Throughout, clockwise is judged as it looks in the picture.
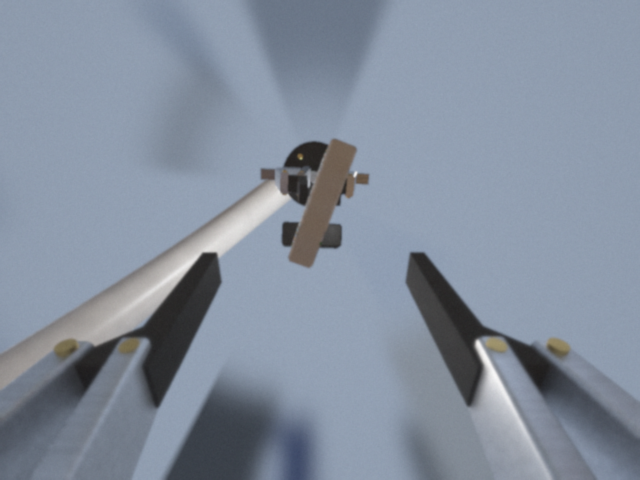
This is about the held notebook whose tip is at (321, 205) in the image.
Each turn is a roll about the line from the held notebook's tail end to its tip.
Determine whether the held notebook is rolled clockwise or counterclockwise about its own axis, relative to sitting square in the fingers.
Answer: clockwise
